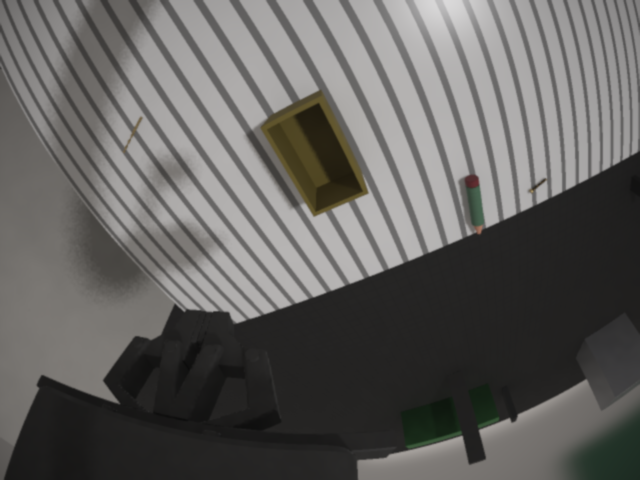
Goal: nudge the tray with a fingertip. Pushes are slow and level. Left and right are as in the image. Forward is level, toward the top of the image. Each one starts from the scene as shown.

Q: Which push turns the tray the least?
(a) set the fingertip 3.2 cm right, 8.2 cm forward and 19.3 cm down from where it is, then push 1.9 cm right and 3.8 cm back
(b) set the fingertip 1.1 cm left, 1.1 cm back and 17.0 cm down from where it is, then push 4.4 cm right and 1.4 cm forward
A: (b)
